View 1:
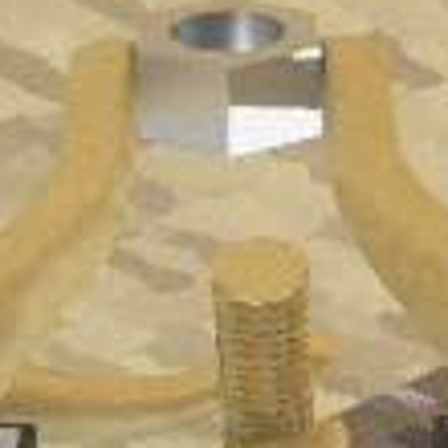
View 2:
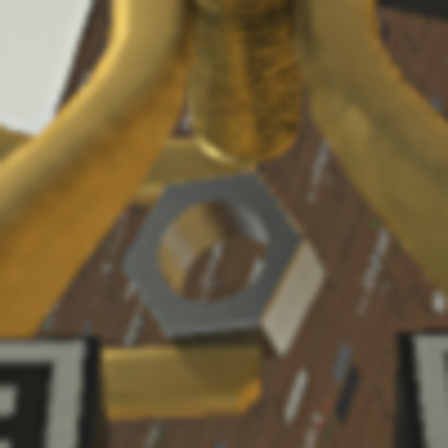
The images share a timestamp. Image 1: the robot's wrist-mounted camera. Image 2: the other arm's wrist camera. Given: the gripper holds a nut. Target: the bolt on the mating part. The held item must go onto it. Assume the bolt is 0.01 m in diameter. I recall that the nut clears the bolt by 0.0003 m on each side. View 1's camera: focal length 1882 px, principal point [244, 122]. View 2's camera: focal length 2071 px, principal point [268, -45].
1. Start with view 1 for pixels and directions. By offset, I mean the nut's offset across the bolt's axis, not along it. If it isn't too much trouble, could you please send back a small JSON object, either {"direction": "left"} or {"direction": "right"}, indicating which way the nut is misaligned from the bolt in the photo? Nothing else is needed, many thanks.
{"direction": "left"}
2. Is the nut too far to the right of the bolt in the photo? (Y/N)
N
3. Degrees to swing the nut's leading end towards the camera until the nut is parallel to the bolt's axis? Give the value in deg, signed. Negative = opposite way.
-13
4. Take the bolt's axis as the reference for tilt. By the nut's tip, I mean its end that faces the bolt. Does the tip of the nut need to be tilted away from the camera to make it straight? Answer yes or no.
yes
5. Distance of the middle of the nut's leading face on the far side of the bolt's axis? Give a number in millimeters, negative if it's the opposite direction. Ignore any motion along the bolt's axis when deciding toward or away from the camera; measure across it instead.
-3.4
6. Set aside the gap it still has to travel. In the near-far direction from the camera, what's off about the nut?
It's too near the camera.
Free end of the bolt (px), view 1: [259, 266]
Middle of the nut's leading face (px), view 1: [229, 118]
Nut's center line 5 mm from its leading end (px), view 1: [228, 67]
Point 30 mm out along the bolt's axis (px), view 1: [245, 11]
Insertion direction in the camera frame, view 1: [0.05, 0.81, 0.59]
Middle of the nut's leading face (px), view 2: [212, 250]
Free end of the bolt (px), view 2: [245, 119]
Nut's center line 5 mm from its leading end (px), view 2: [225, 272]
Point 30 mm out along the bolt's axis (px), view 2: [248, 276]
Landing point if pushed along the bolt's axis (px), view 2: [207, 139]
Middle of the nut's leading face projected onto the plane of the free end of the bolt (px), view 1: [240, 289]
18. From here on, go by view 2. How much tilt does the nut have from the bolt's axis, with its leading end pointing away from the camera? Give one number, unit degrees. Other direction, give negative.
-2
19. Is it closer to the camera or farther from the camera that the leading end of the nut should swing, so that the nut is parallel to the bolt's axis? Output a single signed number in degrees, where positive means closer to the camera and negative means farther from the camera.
-2
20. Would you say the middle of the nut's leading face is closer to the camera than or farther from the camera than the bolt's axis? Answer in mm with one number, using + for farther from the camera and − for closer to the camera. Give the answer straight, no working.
-1.9
